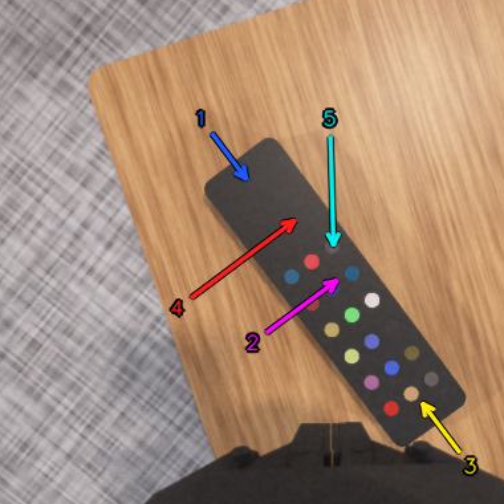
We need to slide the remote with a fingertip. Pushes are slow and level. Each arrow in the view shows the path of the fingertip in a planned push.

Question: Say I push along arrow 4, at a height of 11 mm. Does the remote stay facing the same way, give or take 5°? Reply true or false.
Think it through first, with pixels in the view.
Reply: The push goes from [192, 297] to [293, 221].
In the view, it goes mostly right.
The center of mass is at [336, 291].
The push's line passes above the center of mass.
Pushing right, above the center of mass, turns it clockwise.
Answer: false
